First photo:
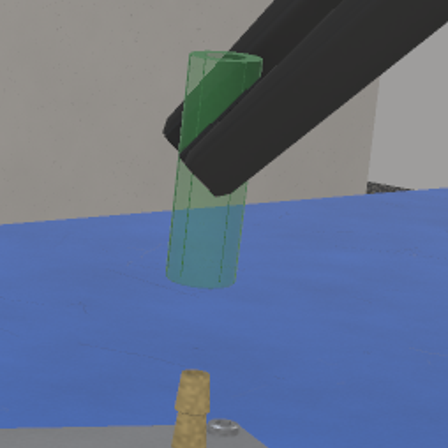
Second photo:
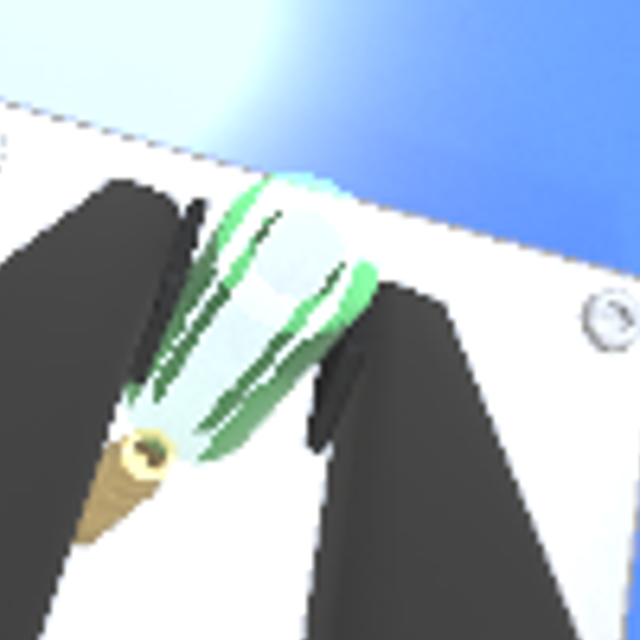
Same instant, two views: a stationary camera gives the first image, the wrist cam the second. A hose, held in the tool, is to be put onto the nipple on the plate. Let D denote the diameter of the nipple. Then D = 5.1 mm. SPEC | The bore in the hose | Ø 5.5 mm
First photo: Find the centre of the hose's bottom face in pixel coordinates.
[200, 279]

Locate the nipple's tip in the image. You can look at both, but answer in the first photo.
[195, 373]

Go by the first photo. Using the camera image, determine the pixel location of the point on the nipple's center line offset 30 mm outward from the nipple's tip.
[215, 161]

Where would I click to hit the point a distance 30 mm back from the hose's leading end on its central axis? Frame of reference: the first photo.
[225, 60]

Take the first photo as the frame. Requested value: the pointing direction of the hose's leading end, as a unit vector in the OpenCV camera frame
[-0.06, 0.94, 0.35]

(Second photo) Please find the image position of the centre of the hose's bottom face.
[193, 393]

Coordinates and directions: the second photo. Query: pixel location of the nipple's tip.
[149, 454]

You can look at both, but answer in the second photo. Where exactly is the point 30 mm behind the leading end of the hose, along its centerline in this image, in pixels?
[297, 256]

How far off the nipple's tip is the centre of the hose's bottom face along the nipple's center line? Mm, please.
14 mm

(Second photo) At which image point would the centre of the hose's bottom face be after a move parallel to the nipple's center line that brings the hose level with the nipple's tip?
[142, 439]

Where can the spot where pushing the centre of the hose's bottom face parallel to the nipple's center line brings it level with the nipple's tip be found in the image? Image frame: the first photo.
[191, 374]

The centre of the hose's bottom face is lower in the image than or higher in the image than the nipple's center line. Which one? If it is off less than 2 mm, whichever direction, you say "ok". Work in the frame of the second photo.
ok

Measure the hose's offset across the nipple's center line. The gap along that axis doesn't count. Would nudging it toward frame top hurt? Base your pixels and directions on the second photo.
Yes

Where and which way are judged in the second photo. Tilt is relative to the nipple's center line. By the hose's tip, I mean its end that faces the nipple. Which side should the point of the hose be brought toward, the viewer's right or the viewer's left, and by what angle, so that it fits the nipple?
The viewer's left, 4°

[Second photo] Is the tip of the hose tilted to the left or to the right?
The tip is tilted to the right.

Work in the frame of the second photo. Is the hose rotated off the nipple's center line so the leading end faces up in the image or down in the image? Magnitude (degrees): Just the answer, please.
down, 1°

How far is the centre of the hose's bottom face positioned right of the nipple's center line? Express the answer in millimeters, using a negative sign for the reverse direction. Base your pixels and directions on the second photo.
-1
